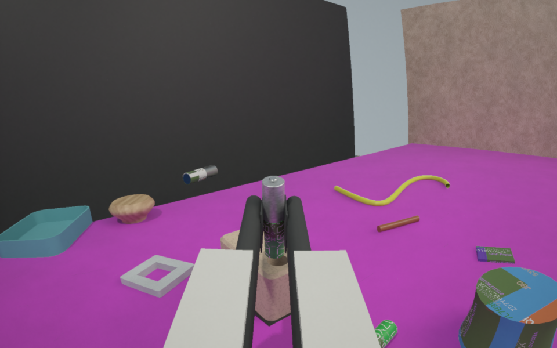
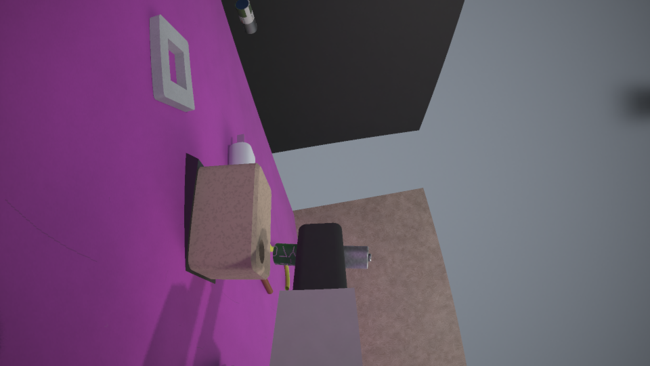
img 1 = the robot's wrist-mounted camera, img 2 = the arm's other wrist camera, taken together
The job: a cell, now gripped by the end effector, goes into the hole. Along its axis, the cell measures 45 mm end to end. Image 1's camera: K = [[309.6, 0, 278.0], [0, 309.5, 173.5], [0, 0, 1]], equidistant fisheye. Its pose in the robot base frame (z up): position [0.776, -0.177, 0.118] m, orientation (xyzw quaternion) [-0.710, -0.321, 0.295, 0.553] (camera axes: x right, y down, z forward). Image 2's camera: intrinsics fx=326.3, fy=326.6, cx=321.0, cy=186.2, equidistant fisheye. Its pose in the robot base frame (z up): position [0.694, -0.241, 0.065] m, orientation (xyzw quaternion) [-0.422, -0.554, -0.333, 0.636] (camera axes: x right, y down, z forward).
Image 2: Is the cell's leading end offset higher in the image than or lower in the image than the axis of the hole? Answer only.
lower
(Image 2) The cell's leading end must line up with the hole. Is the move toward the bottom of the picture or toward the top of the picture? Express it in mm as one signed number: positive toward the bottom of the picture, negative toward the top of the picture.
-1
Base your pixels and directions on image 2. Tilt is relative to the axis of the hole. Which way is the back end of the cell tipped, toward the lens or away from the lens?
Toward the lens
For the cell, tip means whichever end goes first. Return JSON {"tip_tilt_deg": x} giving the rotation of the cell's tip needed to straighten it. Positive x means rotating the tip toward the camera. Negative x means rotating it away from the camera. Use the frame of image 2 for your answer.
{"tip_tilt_deg": 8.2}
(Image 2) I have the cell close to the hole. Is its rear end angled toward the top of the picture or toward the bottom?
Bottom
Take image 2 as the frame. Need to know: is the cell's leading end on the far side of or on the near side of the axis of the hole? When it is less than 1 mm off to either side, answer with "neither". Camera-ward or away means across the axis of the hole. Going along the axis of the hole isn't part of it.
near side
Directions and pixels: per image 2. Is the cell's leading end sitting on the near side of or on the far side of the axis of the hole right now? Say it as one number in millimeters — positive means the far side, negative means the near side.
-5
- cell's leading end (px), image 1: (274, 252)
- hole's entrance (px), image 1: (277, 260)
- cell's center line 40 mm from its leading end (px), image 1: (273, 188)
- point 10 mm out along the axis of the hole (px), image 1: (277, 245)
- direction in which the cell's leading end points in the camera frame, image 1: [0.01, 0.89, 0.46]
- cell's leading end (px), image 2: (275, 253)
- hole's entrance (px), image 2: (261, 251)
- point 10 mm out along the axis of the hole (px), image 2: (281, 251)
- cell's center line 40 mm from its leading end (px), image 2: (359, 257)
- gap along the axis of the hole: 8 mm
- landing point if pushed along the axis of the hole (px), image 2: (259, 254)
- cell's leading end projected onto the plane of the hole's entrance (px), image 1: (274, 264)
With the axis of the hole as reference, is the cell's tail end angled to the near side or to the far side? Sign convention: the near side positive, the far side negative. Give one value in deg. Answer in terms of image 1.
9.4
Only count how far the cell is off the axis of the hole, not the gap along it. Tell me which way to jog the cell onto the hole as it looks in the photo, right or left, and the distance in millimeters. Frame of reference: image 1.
Right, 2 millimeters
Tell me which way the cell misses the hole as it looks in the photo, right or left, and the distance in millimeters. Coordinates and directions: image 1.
Left, 2 millimeters
